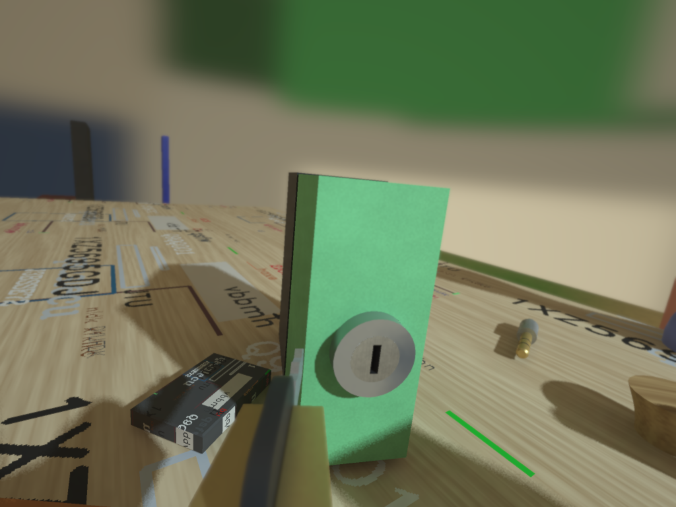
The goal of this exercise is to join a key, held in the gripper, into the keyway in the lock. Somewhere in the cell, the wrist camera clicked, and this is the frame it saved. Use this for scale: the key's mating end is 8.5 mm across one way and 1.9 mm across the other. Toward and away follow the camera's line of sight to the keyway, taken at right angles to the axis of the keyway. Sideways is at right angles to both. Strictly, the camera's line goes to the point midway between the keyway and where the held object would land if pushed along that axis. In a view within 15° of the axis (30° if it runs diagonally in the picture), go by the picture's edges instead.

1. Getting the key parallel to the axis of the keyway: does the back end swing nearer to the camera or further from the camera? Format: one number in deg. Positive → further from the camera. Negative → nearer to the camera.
5
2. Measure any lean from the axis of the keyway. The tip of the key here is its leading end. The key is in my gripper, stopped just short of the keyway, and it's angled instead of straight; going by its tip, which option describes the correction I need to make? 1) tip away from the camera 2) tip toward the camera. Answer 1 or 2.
2
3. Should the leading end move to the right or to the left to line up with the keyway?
Right
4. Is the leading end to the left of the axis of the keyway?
Yes
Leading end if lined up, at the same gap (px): (377, 362)
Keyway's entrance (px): (375, 359)
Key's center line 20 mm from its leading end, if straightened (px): (310, 402)
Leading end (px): (299, 353)
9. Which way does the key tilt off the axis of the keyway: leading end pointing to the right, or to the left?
Right
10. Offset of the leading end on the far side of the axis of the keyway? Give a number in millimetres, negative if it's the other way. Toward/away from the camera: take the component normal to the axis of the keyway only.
-12.4
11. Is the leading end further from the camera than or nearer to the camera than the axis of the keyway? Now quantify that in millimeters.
12.4 mm nearer
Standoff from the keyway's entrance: 1.4 mm
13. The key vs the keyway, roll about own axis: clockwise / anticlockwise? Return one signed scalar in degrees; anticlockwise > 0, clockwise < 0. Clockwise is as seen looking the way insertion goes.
3
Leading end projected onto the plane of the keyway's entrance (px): (299, 350)
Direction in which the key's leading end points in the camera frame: [-0.01, -0.22, 0.97]
